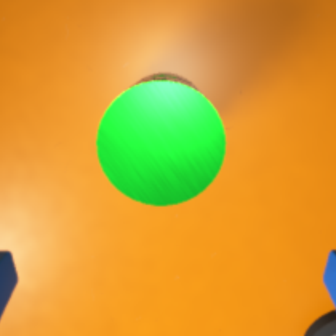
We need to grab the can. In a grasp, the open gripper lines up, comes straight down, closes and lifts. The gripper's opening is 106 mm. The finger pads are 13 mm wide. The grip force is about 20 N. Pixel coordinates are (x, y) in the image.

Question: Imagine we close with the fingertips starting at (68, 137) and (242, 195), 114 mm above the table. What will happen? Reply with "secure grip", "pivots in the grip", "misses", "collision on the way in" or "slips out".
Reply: misses
